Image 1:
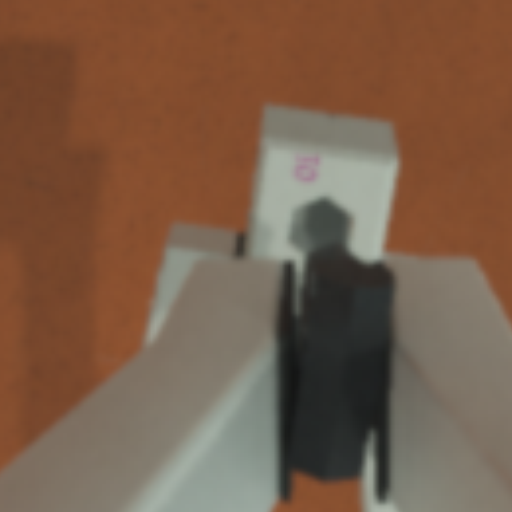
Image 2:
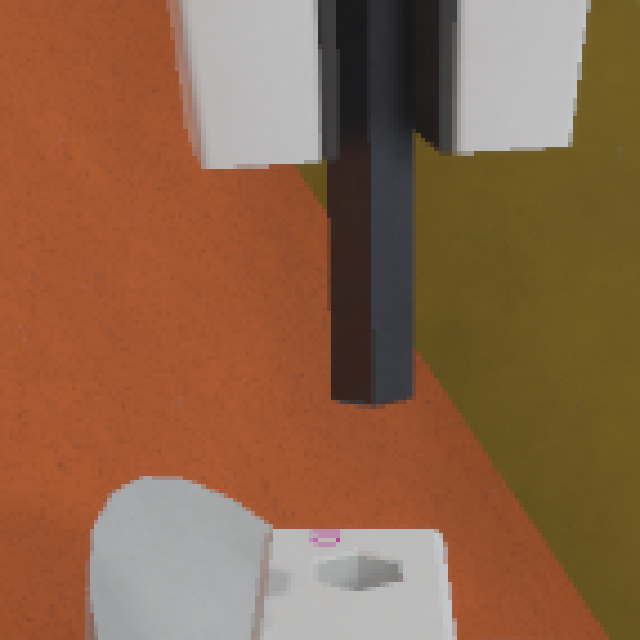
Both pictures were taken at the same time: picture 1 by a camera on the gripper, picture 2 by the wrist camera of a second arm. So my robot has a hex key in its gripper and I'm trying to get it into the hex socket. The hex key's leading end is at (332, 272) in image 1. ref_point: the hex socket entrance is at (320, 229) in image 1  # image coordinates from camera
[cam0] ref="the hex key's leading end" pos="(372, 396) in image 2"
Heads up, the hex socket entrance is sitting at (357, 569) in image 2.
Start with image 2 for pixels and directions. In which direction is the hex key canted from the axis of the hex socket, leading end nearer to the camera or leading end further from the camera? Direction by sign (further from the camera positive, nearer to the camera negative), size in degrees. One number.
-1
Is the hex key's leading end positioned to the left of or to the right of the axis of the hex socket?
right
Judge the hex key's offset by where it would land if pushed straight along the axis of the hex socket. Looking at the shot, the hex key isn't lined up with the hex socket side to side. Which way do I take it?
Left
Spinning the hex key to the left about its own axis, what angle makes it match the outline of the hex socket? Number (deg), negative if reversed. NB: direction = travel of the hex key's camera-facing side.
+1
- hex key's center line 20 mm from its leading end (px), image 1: (331, 334)
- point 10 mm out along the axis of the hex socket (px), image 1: (320, 255)
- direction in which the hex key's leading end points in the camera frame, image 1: [0.06, -0.37, 0.93]
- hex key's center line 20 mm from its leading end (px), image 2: (369, 161)
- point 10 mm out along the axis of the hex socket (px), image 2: (357, 468)
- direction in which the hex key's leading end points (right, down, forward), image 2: [0.04, 0.88, 0.47]
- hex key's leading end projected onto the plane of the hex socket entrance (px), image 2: (370, 568)
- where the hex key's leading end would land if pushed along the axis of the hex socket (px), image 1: (329, 228)
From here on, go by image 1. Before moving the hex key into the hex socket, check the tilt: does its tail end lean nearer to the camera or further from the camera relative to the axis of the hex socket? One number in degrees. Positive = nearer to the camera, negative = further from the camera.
+1
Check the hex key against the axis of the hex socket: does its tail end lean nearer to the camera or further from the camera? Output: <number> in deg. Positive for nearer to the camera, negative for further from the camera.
+1
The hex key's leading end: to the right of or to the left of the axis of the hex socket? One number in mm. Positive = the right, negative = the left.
+1.3
